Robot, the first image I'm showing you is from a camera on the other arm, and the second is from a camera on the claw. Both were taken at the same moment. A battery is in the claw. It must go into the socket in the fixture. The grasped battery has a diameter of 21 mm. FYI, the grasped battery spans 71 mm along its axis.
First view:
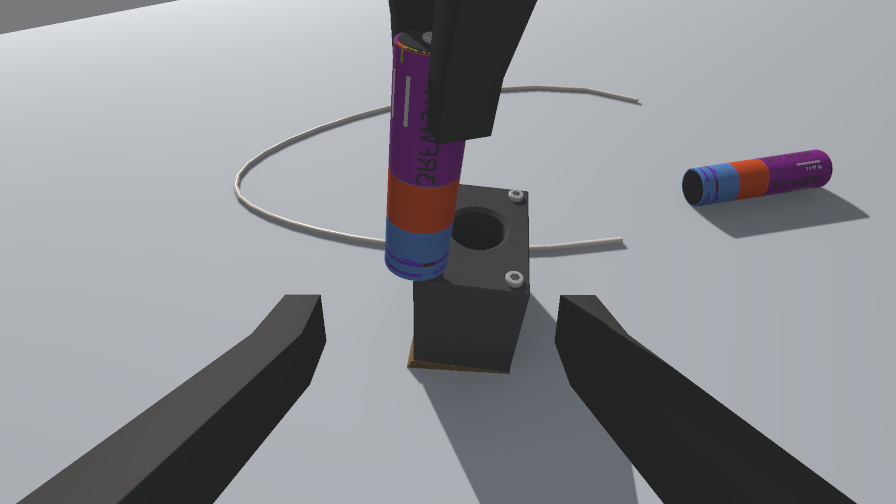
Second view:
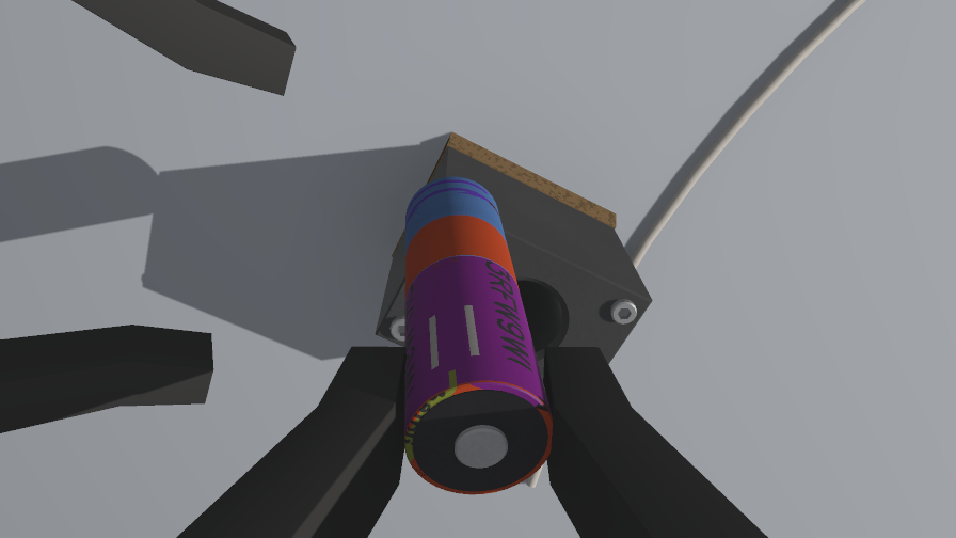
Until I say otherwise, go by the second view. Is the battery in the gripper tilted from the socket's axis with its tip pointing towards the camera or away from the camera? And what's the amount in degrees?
6 deg towards

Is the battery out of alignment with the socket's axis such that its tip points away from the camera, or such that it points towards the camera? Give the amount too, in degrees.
6 deg towards

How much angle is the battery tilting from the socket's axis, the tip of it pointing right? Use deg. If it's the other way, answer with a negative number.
-4

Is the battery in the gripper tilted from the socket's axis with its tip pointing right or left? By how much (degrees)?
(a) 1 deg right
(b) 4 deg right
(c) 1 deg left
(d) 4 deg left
d

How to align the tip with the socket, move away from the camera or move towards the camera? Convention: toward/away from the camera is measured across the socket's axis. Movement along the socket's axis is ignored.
Away

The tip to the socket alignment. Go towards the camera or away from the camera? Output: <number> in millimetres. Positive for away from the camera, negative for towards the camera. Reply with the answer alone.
32

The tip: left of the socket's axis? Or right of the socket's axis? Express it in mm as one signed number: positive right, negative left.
-14
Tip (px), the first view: (415, 260)
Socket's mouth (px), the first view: (477, 227)
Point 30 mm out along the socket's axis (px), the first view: (486, 162)
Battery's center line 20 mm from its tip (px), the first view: (420, 211)
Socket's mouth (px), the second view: (519, 322)
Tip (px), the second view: (452, 219)
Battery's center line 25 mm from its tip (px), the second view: (459, 276)
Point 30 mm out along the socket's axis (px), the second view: (529, 390)
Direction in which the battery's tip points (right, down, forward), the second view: [-0.09, -0.50, 0.86]
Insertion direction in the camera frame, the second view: [-0.02, -0.42, 0.91]
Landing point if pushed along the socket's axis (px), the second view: (452, 208)
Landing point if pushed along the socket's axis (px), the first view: (415, 275)

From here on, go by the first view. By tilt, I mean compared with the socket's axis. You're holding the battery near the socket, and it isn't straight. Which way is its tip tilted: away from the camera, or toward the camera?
toward

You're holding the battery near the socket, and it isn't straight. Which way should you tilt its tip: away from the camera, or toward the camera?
away
